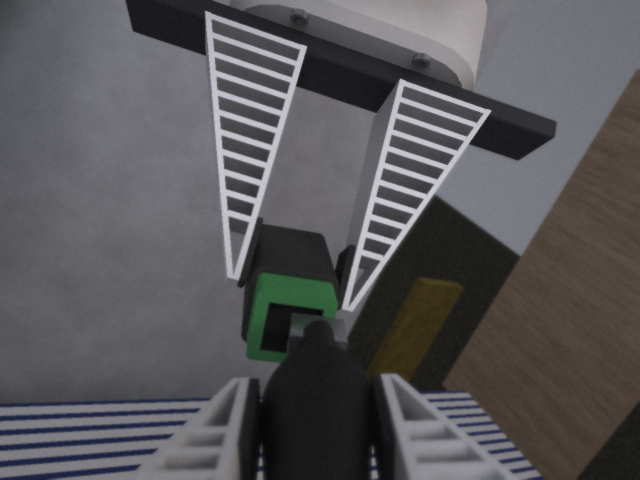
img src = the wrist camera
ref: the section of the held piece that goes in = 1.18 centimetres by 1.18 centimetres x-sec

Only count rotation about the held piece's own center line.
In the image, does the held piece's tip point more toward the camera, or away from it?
Away

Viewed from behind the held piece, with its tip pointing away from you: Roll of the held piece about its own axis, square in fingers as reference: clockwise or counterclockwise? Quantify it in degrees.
Clockwise, 10 degrees

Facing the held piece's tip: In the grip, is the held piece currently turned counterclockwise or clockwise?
Counterclockwise

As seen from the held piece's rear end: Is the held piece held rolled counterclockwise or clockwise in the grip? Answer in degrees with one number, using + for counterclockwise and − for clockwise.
-10
